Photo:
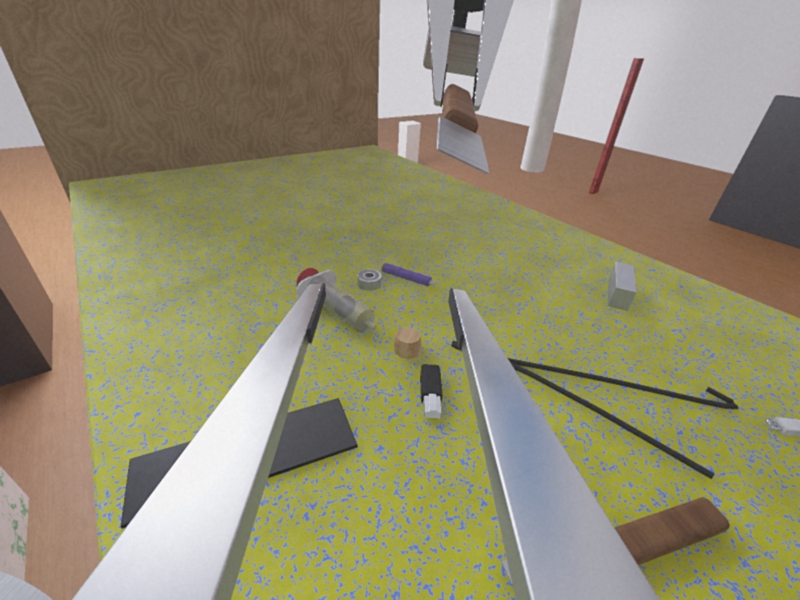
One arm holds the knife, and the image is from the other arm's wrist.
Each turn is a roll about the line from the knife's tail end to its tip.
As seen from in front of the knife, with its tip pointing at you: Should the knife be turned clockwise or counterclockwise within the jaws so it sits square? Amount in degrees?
17.5° counterclockwise
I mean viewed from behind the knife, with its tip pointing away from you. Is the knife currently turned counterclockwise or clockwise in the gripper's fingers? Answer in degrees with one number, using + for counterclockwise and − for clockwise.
17.5
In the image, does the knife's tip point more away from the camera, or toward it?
toward
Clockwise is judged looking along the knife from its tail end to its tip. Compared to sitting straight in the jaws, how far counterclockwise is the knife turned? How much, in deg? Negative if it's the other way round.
17.5
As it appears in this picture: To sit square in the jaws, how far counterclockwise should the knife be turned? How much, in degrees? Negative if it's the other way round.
17.5
